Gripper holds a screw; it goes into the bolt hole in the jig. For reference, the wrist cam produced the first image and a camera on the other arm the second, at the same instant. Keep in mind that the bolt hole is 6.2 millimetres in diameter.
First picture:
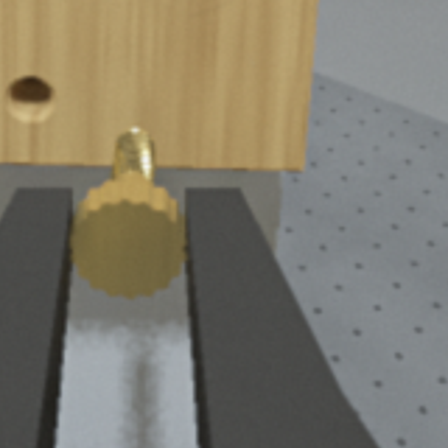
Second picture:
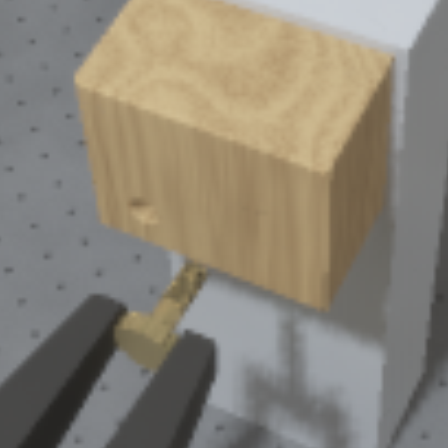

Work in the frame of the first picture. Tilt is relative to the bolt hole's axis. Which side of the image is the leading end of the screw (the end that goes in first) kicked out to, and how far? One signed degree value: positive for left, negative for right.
-2°

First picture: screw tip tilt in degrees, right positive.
2

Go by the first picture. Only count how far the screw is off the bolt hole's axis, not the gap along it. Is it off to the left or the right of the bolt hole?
right

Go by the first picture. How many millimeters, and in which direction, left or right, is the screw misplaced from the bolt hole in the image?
15.8 mm, right

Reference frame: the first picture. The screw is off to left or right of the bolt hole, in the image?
Right

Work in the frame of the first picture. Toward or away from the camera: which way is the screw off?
Away from the camera
